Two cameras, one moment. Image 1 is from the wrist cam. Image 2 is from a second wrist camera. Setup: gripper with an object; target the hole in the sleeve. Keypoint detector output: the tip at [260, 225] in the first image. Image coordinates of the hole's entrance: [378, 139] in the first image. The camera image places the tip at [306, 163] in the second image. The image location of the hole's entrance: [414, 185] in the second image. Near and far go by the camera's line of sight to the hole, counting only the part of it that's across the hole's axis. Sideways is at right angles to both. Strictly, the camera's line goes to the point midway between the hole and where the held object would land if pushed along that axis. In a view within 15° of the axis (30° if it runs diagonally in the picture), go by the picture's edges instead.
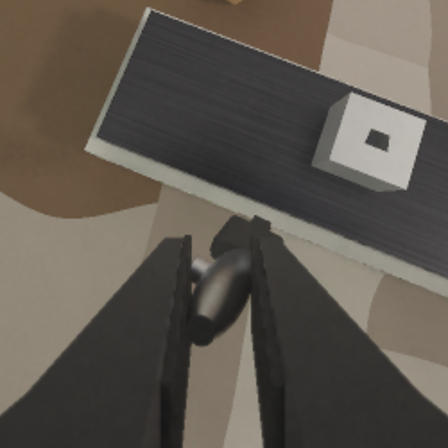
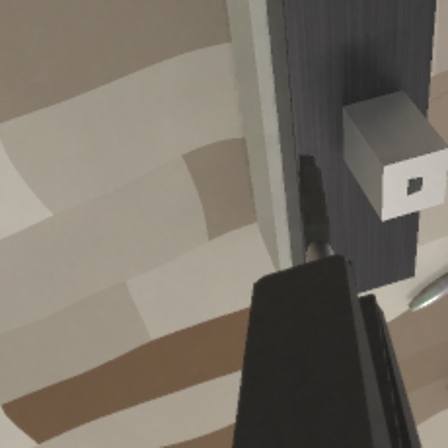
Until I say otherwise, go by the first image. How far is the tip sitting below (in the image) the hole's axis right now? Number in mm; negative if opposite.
+15

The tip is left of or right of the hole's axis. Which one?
left

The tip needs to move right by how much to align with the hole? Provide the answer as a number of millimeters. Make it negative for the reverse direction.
+22

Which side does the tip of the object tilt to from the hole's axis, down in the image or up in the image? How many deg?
10.6 degrees up

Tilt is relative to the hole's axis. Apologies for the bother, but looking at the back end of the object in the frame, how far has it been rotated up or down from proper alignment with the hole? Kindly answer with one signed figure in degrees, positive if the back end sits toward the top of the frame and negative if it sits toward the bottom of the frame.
-10.6°

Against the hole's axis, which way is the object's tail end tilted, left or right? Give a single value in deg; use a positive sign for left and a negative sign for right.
+13.0

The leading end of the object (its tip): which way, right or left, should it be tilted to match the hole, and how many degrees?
Left, 13.0°

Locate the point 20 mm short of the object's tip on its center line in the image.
[242, 256]

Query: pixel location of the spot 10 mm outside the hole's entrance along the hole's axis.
[394, 134]

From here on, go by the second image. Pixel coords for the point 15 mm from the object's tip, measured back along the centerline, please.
[314, 219]

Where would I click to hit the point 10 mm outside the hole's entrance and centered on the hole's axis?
[440, 222]

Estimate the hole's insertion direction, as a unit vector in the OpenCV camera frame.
[-0.26, -0.60, 0.76]

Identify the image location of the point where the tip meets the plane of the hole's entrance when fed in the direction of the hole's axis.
[302, 155]

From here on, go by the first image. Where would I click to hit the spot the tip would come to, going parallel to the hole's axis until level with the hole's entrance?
[259, 224]
